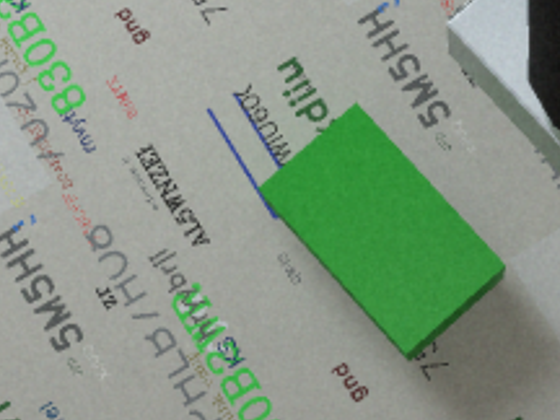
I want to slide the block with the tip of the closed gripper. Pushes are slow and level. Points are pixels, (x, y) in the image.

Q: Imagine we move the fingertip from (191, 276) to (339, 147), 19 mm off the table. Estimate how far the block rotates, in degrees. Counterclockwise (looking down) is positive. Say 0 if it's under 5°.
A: -38
